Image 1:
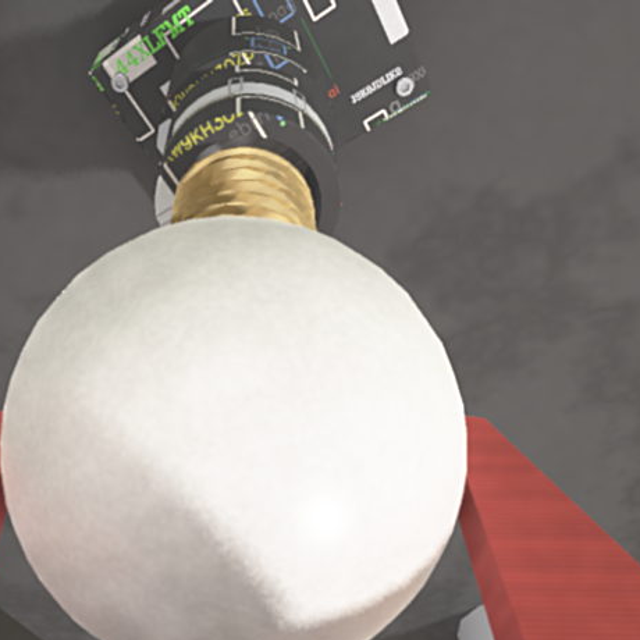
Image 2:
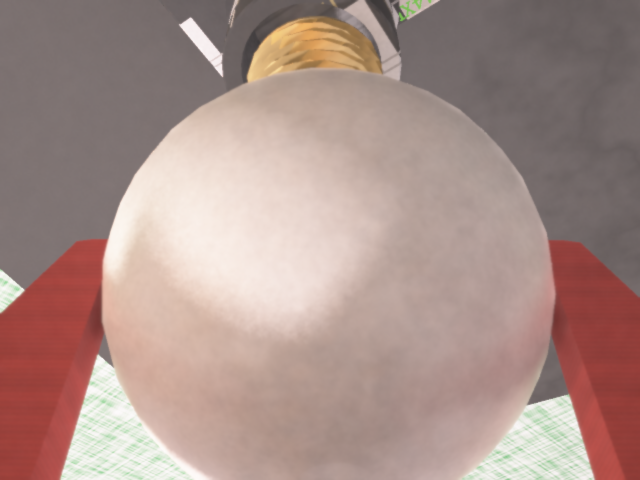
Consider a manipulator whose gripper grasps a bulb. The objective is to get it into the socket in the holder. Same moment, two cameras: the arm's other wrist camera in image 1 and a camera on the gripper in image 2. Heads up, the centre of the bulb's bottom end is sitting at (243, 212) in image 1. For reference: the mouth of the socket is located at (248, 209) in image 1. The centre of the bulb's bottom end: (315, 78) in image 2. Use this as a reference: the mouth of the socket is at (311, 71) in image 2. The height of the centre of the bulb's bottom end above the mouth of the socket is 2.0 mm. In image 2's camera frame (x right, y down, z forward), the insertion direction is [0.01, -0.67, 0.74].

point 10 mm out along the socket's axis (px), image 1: (248, 236)
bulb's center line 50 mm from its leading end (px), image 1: (233, 401)
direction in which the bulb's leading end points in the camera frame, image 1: [0.06, -0.71, 0.70]
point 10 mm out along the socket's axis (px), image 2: (310, 97)
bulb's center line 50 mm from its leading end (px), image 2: (324, 248)
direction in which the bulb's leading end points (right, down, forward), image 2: [-0.01, -0.64, 0.76]
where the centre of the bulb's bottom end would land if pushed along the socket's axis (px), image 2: (315, 73)
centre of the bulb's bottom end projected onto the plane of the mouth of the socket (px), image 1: (243, 207)
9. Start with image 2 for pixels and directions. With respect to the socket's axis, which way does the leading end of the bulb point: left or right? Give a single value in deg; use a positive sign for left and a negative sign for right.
2
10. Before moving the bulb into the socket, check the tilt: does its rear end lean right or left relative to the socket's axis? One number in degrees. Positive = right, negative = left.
2
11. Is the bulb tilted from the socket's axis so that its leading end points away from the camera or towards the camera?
away
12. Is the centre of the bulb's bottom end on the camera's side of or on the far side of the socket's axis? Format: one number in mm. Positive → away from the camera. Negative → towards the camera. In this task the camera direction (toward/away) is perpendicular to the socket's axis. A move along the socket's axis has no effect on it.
0.4
